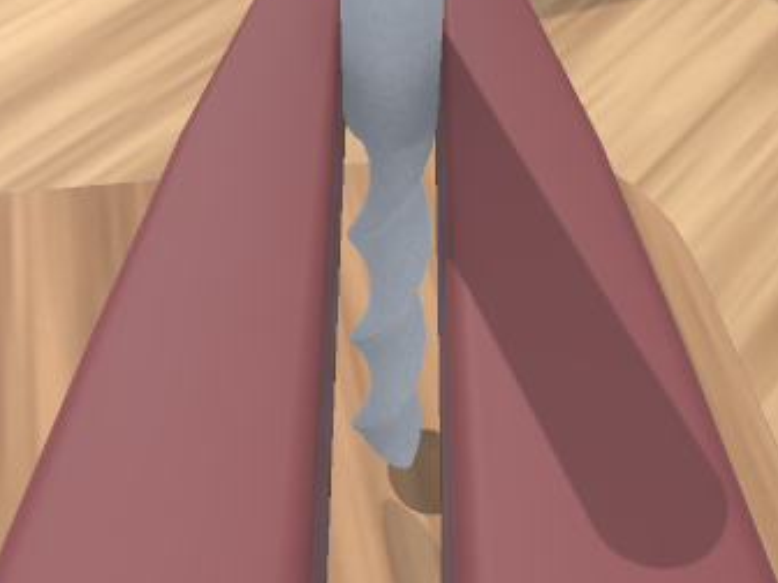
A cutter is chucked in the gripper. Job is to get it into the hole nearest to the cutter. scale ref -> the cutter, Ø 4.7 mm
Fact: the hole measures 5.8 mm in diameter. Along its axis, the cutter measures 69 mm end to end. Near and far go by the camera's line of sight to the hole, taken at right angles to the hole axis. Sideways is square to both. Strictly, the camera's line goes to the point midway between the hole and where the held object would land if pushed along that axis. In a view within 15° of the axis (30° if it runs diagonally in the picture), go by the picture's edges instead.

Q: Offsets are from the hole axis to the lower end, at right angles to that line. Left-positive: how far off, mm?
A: 3.4 mm
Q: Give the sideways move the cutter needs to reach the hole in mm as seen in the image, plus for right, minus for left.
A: +3.4 mm
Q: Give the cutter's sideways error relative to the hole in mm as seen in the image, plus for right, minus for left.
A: -3.4 mm
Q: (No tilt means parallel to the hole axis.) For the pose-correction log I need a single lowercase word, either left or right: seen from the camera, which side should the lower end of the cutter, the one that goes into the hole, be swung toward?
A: left
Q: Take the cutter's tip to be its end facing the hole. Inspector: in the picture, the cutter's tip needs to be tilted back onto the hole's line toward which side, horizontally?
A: Left
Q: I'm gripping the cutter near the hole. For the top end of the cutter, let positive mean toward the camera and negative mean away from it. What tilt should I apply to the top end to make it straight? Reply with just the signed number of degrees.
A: -8
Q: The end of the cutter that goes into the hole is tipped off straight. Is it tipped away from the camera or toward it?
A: away
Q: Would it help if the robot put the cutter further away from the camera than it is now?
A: Yes
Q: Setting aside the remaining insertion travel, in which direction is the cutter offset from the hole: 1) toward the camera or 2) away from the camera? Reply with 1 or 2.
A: 1
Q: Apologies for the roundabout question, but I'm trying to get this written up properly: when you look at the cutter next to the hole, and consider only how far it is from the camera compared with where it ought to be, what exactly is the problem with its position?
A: It's too close to the camera
